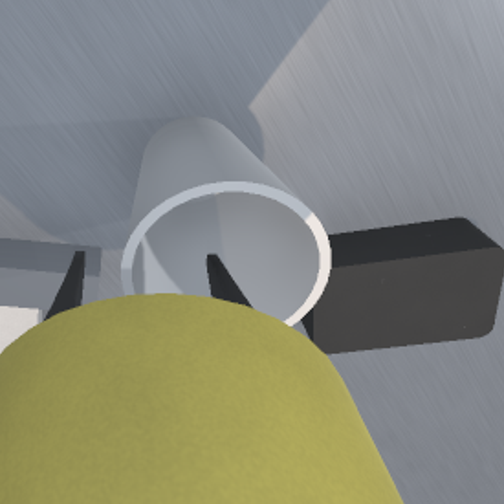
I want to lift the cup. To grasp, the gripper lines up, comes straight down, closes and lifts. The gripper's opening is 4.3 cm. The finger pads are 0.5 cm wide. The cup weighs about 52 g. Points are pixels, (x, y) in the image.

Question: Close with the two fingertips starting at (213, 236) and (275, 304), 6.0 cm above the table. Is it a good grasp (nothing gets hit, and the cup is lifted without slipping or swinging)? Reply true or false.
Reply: true
